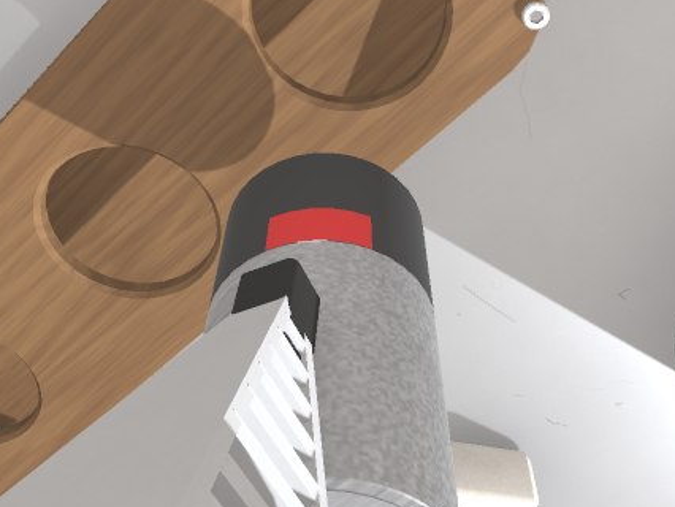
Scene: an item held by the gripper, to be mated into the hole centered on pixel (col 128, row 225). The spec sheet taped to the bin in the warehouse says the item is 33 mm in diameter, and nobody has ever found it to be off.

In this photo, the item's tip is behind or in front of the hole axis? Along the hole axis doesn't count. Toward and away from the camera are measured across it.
in front
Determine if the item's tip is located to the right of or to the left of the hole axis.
right
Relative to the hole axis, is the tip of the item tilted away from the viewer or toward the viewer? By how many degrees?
2 degrees toward
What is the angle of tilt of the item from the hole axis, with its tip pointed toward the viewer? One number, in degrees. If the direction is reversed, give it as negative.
2
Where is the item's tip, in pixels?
(325, 234)
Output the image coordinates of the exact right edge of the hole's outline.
(213, 247)
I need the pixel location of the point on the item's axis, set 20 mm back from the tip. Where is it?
(322, 315)
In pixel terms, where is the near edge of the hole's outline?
(144, 153)
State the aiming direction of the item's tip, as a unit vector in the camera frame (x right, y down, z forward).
[-0.05, -0.54, 0.84]
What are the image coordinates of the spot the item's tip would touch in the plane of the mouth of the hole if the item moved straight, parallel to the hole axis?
(330, 176)
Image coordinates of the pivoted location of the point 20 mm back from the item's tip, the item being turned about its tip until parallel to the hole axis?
(319, 310)
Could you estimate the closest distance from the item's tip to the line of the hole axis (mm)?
41
